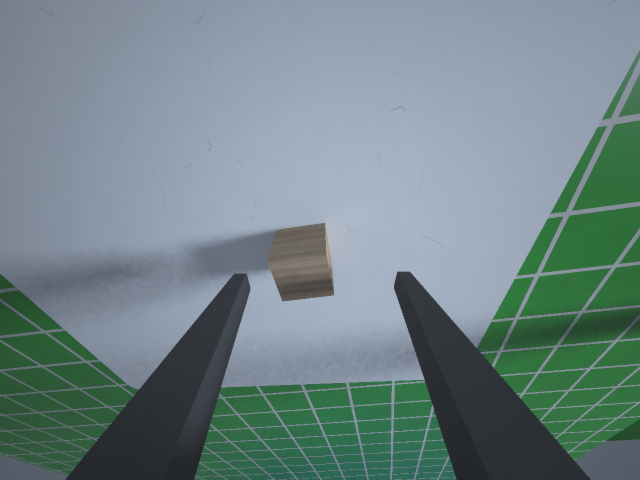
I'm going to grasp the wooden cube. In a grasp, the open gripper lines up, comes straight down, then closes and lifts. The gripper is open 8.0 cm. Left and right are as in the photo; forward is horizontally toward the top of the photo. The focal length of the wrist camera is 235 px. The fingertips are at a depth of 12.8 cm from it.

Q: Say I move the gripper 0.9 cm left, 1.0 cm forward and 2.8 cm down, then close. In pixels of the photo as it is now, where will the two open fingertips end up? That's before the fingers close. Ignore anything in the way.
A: [242, 236] and [371, 234]

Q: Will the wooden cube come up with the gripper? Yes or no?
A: Yes
